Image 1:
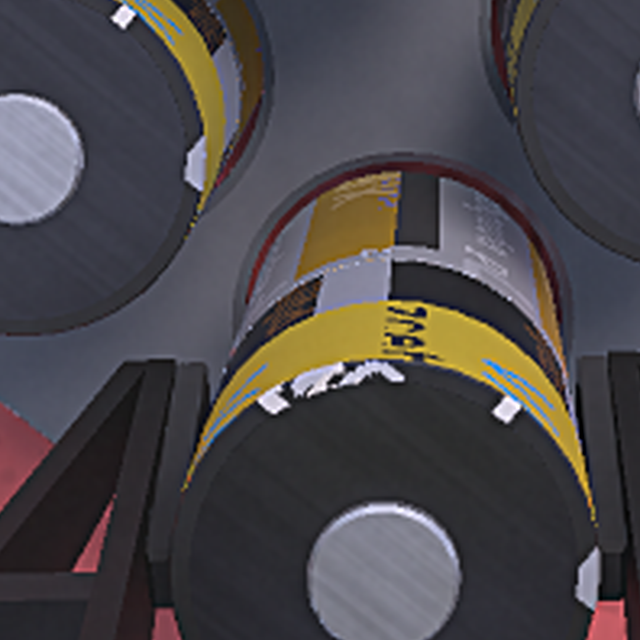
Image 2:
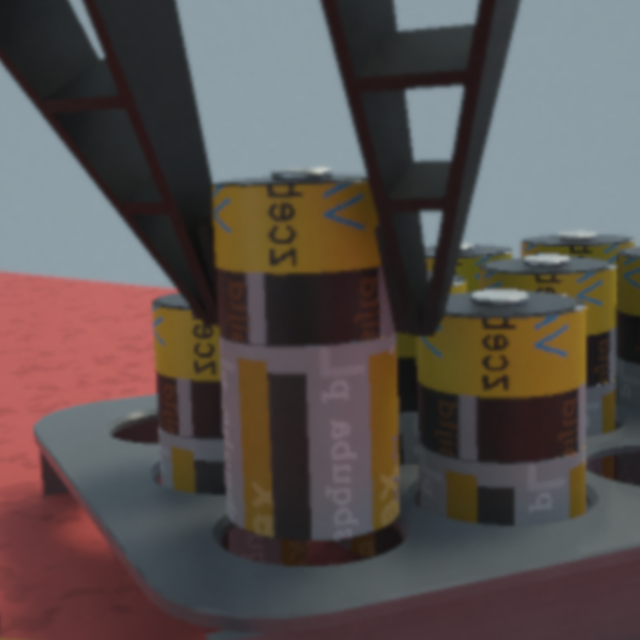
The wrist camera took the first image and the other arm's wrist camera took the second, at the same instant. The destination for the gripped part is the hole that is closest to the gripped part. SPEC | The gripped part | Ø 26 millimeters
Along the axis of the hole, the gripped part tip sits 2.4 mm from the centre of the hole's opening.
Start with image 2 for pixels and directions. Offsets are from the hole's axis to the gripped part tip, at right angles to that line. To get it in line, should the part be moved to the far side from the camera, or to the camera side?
To the camera side, 0.8 mm.

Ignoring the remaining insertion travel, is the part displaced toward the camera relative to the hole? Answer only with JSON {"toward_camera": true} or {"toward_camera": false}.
{"toward_camera": false}
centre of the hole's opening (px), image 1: [403, 320]
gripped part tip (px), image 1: [402, 319]
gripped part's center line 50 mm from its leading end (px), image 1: [384, 572]
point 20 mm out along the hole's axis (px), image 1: [397, 400]
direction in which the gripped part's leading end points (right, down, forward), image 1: [-0.01, -0.07, 1.00]
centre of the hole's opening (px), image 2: [311, 527]
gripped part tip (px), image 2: [313, 510]
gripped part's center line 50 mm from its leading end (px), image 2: [302, 178]
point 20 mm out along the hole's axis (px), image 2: [306, 398]
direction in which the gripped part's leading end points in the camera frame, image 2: [0.04, 0.99, 0.15]
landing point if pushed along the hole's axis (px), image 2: [313, 525]
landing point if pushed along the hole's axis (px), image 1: [403, 311]

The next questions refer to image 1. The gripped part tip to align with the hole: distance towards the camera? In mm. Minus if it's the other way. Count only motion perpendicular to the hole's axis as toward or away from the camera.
-0.9

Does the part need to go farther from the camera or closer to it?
Farther from the camera, by 0.9 mm.
